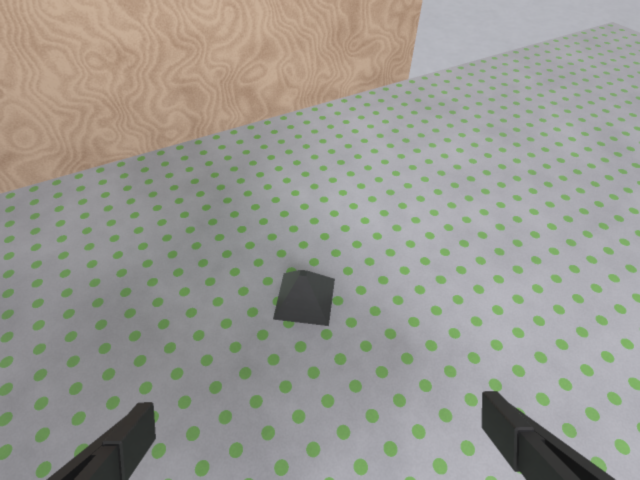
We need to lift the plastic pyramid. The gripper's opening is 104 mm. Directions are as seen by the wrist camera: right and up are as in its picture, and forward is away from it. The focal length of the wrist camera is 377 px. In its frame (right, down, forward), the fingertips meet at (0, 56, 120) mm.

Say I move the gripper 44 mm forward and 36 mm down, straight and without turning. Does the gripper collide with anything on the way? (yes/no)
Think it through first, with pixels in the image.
Path of the gripper's tip: (319, 414) to (320, 451)
Height above the table: 46 mm to -11 mm
After 42 mm, a finger hits the table at (189, 463).
Answer: yes

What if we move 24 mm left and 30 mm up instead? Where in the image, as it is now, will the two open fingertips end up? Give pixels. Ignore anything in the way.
(79, 324) and (406, 314)

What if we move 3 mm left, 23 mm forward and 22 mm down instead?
(173, 447) and (446, 438)

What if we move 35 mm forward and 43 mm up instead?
(192, 275) and (445, 268)
